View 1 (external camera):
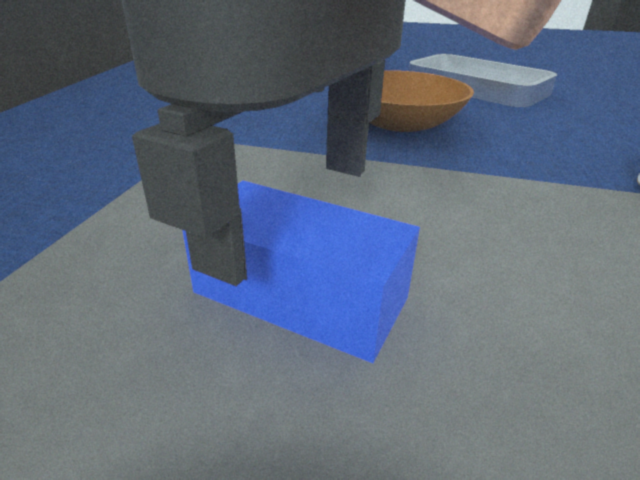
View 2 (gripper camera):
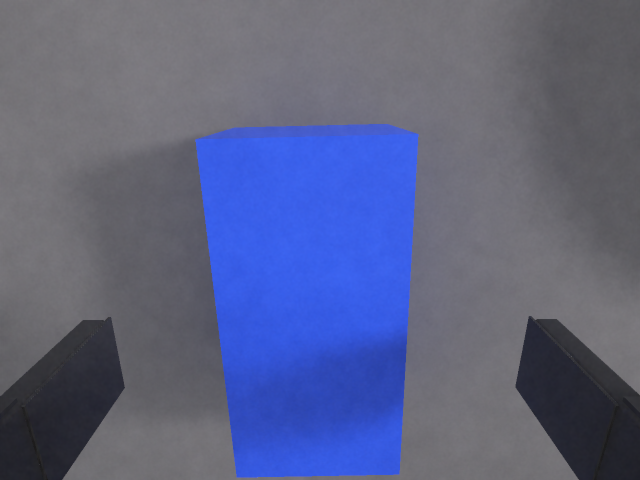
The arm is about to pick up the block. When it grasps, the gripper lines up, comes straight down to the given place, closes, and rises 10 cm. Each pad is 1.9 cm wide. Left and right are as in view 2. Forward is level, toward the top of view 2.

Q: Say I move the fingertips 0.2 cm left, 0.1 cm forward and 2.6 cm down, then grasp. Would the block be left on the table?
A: No.
